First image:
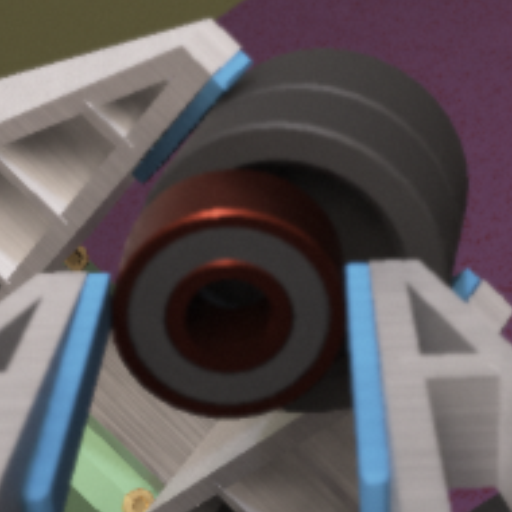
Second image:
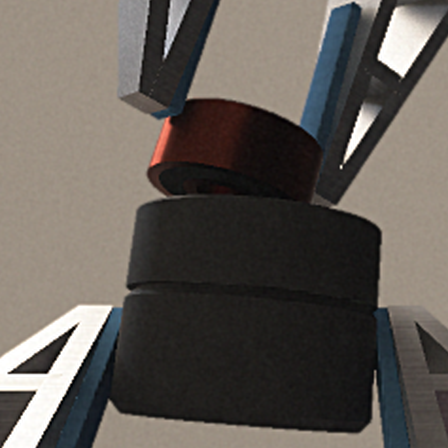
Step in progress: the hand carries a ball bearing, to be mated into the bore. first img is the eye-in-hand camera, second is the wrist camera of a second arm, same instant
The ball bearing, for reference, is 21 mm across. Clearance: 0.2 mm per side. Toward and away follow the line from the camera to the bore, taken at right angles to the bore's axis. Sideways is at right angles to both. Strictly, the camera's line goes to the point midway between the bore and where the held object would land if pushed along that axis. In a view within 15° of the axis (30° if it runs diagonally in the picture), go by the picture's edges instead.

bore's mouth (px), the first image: (287, 273)
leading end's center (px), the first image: (234, 270)
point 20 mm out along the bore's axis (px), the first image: (234, 390)
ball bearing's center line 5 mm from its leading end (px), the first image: (231, 297)
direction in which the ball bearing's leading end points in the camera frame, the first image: [-0.07, -0.26, 0.96]
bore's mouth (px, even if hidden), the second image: (259, 221)
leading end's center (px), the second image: (226, 197)
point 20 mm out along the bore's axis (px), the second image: (274, 73)
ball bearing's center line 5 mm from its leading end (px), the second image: (237, 161)
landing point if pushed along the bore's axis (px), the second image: (224, 215)
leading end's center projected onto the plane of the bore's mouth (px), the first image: (240, 259)
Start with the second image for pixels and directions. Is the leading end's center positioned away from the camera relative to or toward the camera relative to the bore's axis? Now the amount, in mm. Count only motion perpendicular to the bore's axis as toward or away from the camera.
1.8 mm toward
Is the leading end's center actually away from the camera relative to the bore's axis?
no
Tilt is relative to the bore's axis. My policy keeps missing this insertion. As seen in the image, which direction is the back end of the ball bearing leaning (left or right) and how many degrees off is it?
Right, 10 degrees
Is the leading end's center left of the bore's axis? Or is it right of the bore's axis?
left
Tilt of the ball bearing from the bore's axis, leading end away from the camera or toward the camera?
toward
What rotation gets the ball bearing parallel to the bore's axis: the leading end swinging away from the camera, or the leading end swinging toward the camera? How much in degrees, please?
6° away
